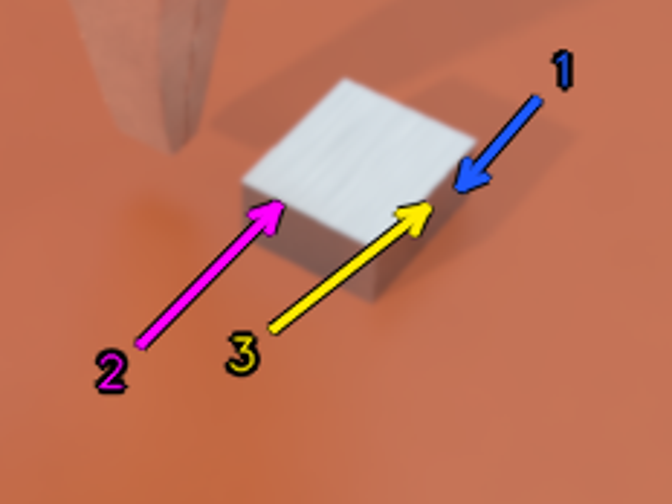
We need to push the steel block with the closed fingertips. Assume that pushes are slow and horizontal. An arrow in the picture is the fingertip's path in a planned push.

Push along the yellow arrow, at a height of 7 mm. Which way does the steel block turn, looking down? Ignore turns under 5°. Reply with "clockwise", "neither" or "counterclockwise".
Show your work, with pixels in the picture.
The push goes from (273, 328) to (425, 208).
In the picture, it goes mostly right.
The center of mass is at (358, 189).
The push's line passes below the center of mass.
Pushing right, below the center of mass, turns it counterclockwise.
Answer: counterclockwise
